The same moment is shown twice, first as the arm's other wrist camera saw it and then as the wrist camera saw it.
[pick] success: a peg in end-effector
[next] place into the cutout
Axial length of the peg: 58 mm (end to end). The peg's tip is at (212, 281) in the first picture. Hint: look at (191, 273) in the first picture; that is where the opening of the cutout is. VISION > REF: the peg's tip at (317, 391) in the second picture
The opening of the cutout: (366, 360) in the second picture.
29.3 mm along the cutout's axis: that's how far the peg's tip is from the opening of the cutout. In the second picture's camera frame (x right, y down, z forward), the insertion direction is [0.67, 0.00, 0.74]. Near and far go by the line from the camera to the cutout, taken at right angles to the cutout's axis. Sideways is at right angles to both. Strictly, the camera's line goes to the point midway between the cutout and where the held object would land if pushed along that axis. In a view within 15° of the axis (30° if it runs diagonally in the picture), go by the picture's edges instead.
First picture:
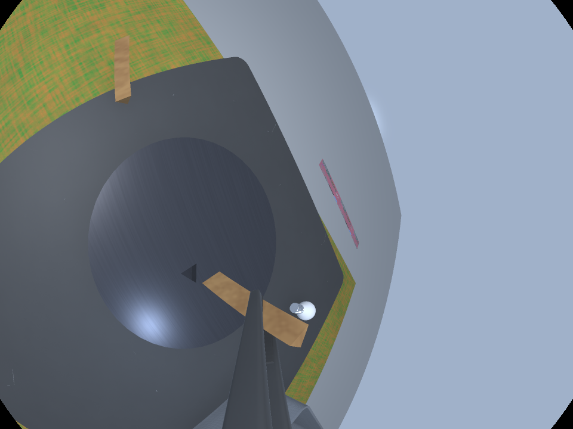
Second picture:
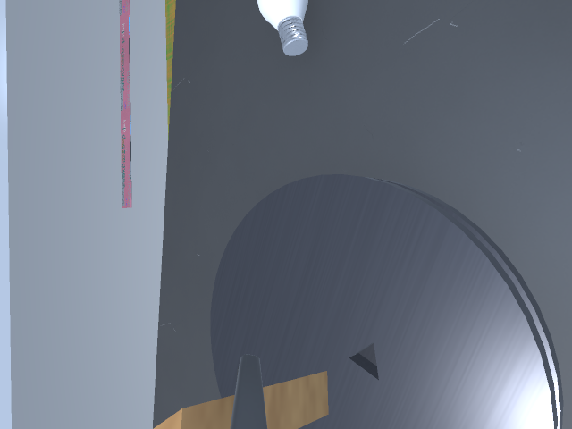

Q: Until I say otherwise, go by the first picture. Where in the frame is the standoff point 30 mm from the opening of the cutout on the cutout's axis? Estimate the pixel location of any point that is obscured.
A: (214, 283)

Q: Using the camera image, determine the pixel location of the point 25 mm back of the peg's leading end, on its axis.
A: (243, 303)

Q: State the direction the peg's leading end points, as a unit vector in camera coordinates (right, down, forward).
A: [-0.79, -0.21, 0.58]

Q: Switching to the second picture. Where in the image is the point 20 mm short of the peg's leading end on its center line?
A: (281, 403)

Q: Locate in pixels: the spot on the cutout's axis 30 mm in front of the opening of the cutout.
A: (316, 388)

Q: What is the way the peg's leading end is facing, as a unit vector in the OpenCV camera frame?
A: [0.54, 0.22, 0.81]

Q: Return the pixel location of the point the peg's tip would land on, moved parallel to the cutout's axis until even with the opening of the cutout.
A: (366, 362)

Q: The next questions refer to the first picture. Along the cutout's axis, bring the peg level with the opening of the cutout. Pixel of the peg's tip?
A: (190, 272)

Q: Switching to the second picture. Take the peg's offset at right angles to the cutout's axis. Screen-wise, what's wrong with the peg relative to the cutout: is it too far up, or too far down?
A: It's too far down on the screen.

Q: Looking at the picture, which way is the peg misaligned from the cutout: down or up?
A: Down

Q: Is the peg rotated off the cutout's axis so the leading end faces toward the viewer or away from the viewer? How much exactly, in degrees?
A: Away, 14.3 degrees

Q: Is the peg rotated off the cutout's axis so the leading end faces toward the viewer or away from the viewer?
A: Away

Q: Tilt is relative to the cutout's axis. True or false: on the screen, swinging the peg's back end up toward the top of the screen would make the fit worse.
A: True

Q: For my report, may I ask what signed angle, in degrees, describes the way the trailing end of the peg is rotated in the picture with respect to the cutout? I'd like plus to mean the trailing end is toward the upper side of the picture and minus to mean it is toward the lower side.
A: +5.2°
